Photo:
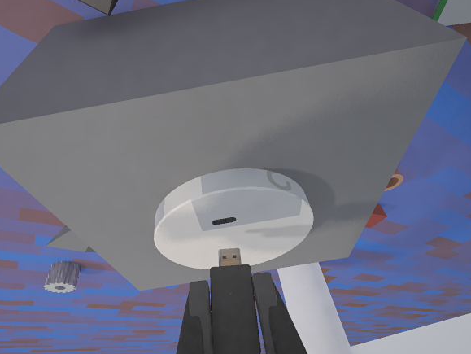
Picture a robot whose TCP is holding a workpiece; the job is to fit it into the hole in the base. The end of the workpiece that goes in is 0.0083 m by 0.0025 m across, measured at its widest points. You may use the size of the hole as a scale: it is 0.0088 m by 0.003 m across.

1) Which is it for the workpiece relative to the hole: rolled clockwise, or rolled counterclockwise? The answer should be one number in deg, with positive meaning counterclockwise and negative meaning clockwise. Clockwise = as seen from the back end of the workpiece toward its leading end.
-4

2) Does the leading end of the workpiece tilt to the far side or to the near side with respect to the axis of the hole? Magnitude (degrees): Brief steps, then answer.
If it were straight, the workpiece would be seen about 65° from end-on
It's seen about 68° from end-on
Its back end leans 68 - 65 = 3° to the far side, so its leading end points to the near side
=> Near side, 3°

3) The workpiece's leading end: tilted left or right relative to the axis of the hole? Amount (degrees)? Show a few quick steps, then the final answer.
Leading end at [228, 249]
30 mm back along its center line: [236, 345]
If it were straight, that would be at [242, 344]
The difference has a component of 6.5 px left
At about 3.34 px/mm, that's 6.5 / 3.34 = 1.9 mm
Its back end leans asin(1.9 / 30) = 4° that way, so its leading end points right
=> Right, 4°

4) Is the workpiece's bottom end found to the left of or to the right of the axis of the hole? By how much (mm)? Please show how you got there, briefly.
Leading end at [228, 249], hole at [223, 221]
Gap along the axis ≈ 7.9 mm
Pushed straight in, it lands at [226, 230]
Its miss has a component of 1.1 px right
Scale that way ≈ 2.59 px/mm
Offset = 1.1 / 2.59 = 0.4 mm
=> Right, 0.4 mm

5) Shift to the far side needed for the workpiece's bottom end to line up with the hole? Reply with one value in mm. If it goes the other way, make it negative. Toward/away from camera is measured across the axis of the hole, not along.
-7.5

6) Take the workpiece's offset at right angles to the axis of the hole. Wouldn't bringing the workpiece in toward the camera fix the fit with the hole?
Yes

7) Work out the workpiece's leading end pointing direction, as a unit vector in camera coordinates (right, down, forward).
[-0.04, -0.76, 0.64]
